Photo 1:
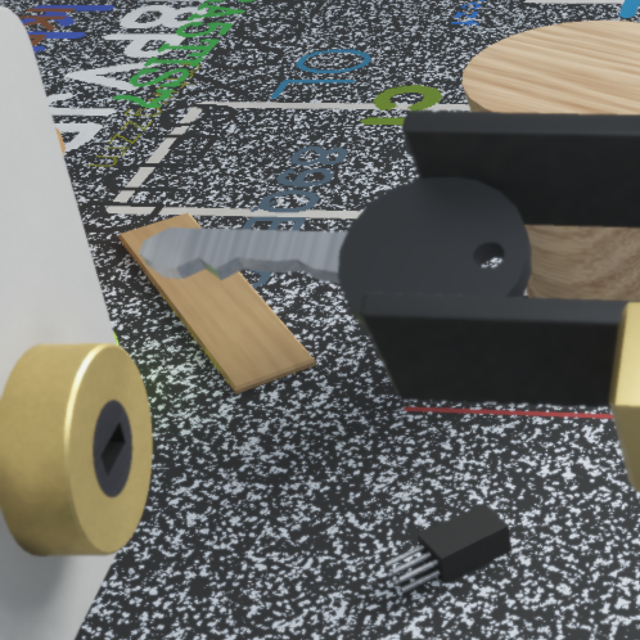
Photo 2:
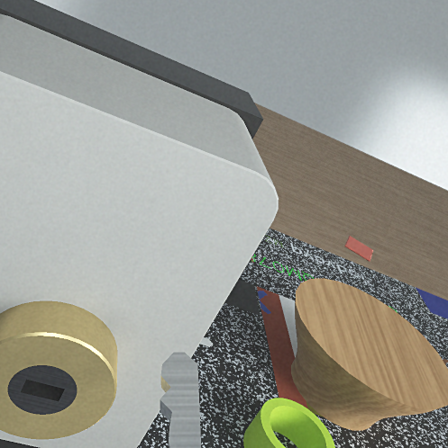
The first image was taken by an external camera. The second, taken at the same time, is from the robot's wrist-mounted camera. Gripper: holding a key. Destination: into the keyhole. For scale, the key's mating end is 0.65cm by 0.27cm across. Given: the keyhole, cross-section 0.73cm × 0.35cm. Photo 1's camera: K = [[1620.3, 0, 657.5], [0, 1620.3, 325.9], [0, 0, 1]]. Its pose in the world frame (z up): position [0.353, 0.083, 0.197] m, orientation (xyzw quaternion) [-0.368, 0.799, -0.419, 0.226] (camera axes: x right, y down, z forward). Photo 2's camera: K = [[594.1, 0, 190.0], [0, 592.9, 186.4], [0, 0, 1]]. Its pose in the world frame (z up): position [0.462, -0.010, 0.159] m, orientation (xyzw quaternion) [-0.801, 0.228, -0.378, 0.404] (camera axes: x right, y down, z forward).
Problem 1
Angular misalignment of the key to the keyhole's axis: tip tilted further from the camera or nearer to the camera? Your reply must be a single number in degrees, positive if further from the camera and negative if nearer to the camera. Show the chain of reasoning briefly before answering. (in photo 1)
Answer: If it were straight, the key would be seen about 68° from end-on
It's seen about 65° from end-on
Its back end leans 68 - 65 = 3° nearer to the camera, so its tip points further from the camera
So: +3
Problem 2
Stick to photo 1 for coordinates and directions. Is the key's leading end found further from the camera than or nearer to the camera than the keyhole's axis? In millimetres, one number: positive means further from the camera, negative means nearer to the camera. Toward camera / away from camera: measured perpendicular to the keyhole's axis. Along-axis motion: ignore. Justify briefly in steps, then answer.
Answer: Photo 1: tip at [144, 252], keyhole at [113, 448]
Photo 2: tip at [179, 358], keyhole at [42, 390]
Let g be the gap along the axis, d the offset away from photo 1's camera, and s the offset downward in photo 1
s ≈ -25.4 mm
In photo 1 it looks 3.7 mm out along the axis: 0.92 g + 0.38 d + 0.02 s = 3.7
In photo 2 it looks 22.7 mm across the axis (right is positive): 0.7 d - 0.72 s = 22.7
Solving: g = 2.0 mm, d = 6.3 mm
So: +6.3
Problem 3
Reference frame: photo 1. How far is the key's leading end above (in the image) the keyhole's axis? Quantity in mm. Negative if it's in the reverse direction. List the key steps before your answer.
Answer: Tip at [144, 252], keyhole at [113, 448]
Gap along the axis ≈ 1.9 mm
Pushed straight in, it lands at [130, 253]
Its miss has a component of 195.1 px toward the top of the picture
Scale that way ≈ 7.69 px/mm
Offset = 195.1 / 7.69 = 25.4 mm
So: +25.4
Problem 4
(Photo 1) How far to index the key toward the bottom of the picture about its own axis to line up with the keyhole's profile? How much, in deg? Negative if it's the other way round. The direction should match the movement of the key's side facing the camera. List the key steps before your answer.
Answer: Across its tip, its midline runs from [142, 259] to [146, 246]
Matched to the keyhole, that would run from [141, 256] to [147, 249]
So it's rolled about 25° toward the bottom of the picture
So: -25
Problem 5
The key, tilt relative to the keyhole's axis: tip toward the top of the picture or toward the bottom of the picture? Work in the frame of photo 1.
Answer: up
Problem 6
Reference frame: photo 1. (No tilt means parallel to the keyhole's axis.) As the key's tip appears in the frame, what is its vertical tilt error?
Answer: Tip tilted up
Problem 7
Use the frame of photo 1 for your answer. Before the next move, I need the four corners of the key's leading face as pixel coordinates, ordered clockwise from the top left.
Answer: [143, 241], [150, 252], [146, 264], [139, 253]
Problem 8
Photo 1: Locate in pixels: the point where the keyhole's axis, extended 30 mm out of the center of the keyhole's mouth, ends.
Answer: [343, 445]
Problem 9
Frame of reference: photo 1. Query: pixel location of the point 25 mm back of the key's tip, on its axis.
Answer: [327, 258]
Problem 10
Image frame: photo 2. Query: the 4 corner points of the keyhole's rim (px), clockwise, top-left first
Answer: [26, 379], [64, 388], [58, 401], [20, 392]
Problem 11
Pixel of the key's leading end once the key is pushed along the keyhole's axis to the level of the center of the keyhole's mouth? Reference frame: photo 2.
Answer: [178, 350]
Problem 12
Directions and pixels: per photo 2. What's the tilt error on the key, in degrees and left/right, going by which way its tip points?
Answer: 5° right
